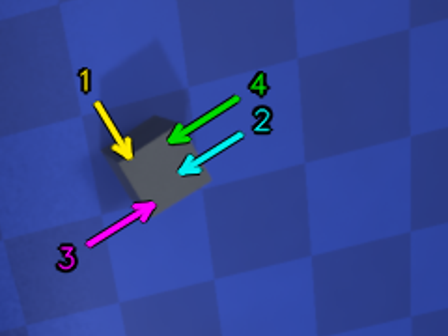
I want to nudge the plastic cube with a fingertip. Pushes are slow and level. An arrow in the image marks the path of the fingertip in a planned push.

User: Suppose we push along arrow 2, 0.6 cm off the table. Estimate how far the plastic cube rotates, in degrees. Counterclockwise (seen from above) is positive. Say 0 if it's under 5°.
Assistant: -36
